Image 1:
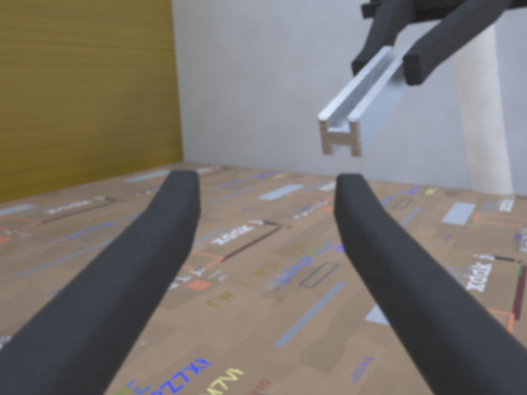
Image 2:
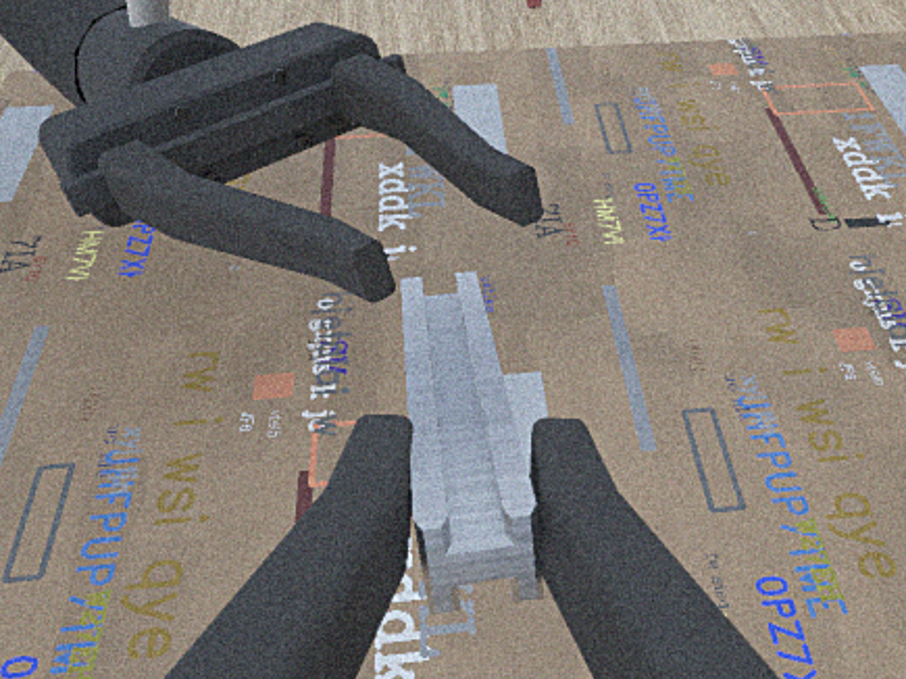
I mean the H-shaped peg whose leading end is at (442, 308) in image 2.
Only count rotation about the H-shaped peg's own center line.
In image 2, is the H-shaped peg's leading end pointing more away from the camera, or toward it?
away
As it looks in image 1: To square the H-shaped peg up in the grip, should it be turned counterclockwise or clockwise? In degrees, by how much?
7.0° counterclockwise
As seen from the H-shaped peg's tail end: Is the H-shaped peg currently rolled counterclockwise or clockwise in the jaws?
counterclockwise
